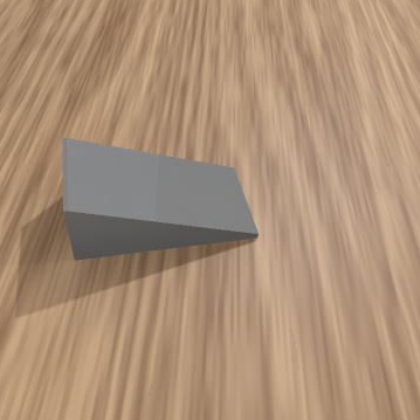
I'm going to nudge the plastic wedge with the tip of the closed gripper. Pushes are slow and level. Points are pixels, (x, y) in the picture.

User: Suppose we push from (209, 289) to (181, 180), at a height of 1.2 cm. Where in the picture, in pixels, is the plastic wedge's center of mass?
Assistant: (135, 199)

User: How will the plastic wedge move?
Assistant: It slides, and turns counterclockwise by about 40° (seen from above).
